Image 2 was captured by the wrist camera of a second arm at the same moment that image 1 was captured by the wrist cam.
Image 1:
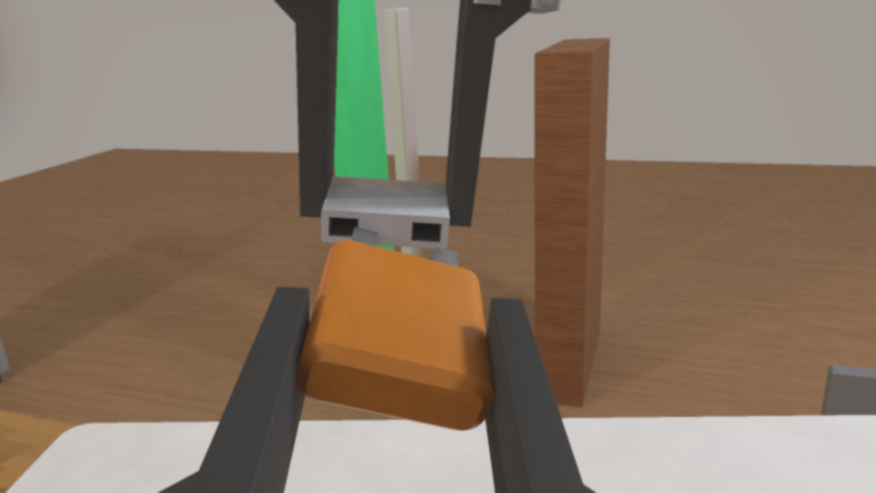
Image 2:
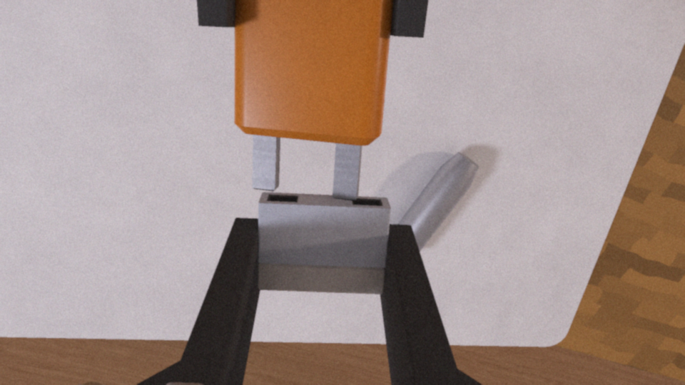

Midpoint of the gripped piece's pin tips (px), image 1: [404, 245]
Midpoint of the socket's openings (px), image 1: [385, 229]
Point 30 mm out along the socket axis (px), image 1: [379, 287]
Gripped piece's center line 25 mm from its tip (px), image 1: [401, 293]
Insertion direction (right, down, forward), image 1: [-0.02, -0.46, 0.89]
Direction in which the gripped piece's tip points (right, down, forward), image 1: [-0.02, -0.46, 0.89]
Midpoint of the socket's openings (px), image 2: [325, 200]
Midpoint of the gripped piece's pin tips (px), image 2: [305, 193]
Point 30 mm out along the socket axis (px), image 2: [330, 84]
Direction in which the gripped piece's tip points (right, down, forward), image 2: [-0.06, 0.95, 0.30]
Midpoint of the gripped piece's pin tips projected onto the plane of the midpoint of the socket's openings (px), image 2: [305, 194]
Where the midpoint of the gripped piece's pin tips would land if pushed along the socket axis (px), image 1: [404, 244]
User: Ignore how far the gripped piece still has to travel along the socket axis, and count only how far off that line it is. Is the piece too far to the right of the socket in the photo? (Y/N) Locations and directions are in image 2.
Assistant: N
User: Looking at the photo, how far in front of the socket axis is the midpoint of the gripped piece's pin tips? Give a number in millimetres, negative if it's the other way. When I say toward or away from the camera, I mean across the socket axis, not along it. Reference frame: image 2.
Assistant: -4
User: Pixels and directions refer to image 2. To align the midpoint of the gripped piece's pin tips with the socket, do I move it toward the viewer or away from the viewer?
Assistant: Toward
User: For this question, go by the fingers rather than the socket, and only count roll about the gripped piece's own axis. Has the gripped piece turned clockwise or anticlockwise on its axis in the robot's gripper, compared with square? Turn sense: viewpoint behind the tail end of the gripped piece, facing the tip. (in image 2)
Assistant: Clockwise
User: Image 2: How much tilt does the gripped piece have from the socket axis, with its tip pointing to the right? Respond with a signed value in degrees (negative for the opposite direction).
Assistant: 0
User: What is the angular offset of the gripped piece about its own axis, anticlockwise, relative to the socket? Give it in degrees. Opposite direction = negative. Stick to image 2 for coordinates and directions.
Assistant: -12
